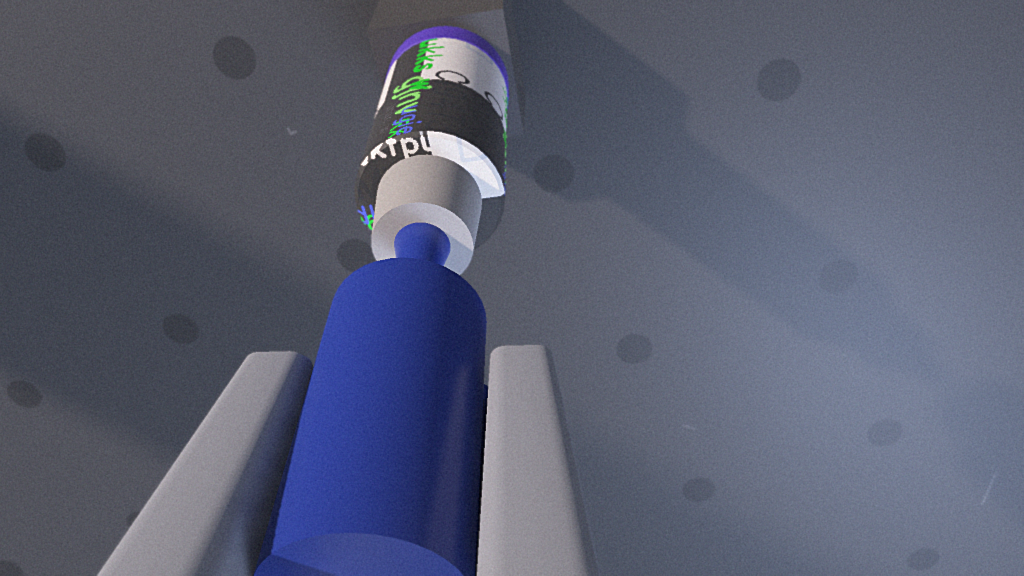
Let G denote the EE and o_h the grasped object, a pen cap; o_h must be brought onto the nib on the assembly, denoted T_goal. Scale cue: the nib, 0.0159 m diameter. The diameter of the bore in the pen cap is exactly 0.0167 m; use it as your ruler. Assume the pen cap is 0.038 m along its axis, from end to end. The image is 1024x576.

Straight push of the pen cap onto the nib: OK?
Yes. It's lined up and straight, so guide it straight on.

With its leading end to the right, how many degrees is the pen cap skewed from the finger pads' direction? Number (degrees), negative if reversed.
0

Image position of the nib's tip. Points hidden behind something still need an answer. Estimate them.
(416,280)

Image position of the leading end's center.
(409,318)

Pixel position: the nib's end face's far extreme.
(414,294)

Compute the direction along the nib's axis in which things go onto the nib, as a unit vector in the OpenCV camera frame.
[0.01, -0.61, 0.79]

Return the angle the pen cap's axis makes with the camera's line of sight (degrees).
40 deg

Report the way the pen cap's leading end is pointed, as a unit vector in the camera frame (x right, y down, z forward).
[0.00, -0.61, 0.79]

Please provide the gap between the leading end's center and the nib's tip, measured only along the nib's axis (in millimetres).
8.0 mm

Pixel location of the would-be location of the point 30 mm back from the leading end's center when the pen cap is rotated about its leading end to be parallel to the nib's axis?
(376,521)

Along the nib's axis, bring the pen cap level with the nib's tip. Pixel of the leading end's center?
(415,279)

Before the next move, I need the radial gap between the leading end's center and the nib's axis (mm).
0.1 mm

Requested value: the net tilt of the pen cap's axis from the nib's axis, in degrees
0 deg
